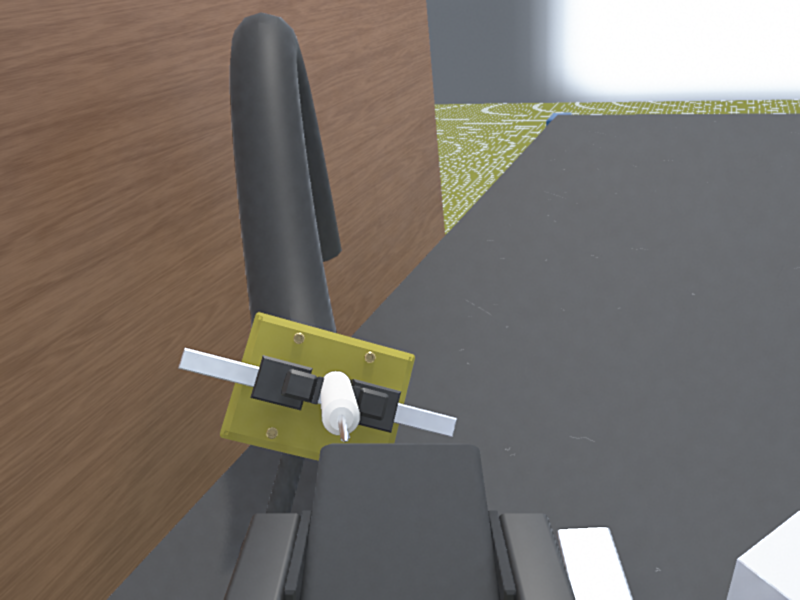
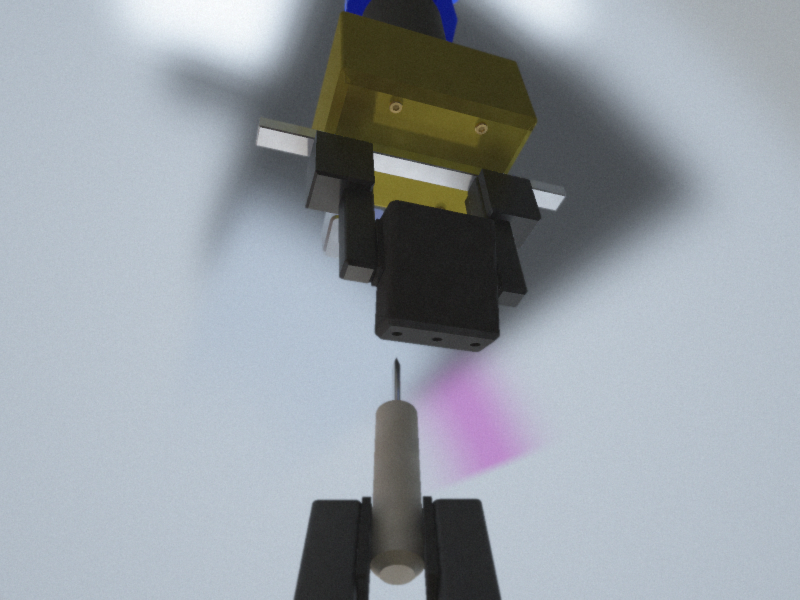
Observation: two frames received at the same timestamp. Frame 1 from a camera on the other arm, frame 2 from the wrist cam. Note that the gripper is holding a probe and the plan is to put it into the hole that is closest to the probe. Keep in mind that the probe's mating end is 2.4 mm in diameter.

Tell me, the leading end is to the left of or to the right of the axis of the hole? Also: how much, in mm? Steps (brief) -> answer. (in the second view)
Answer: Leading end at (396, 357), hole at (396, 333)
Gap along the axis ≈ 8.4 mm
Pushed straight in, it lands at (397, 331)
Its miss has a component of 0.2 px right
Scale that way ≈ 3.26 px/mm
Offset = 0.2 / 3.26 = 0.1 mm
Answer: right, 0.1 mm
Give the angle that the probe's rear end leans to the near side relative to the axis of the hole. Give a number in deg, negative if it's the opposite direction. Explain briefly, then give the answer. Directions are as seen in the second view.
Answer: If it were straight, the probe would be seen about 72° from end-on
It's seen about 39° from end-on
Its rear end leans 72 - 39 = 33° to the near side, so its leading end points to the far side
Answer: 33
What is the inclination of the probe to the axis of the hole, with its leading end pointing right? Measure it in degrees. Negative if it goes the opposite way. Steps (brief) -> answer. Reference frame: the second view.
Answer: Leading end at (396, 357)
50 mm back along its center line: (397, 496)
If it were straight, that would be at (391, 537)
The difference has a component of 4.1 px right
At about 4.04 px/mm, that's 4.1 / 4.04 = 1.0 mm
Its rear end leans asin(1.0 / 50) = 1° that way, so its leading end points left
Answer: -1
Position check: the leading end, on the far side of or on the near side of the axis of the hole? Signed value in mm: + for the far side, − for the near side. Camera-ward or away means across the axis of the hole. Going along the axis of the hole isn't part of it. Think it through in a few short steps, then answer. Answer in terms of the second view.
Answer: The second view: leading end at (396, 357), hole at (396, 333)
The first view: leading end at (345, 441), hole at (345, 462)
Let g be the gap along the axis, d the offset away from the second view's camera, and s the offset to the right in the second view
s ≈ 0.0 mm
In the second view it looks 7.1 mm out along the axis: 0.94 g + 0.34 d = 7.1
In the first view it looks 5.2 mm out along the axis: 0.78 g + 0.61 d - 0.12 s = 5.2
Solving: g = 8.3 mm, d = -2.1 mm
Answer: -2.1
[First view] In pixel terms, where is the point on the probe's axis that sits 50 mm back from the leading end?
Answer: (337, 397)
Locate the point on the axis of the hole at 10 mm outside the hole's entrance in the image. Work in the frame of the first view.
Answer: (348, 430)
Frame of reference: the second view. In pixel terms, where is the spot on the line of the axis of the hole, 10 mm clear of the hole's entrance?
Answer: (395, 365)
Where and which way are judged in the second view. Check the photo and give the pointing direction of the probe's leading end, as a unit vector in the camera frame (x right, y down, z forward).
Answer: [-0.01, -0.55, 0.83]
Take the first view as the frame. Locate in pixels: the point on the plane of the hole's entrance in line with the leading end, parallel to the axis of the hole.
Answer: (343, 467)
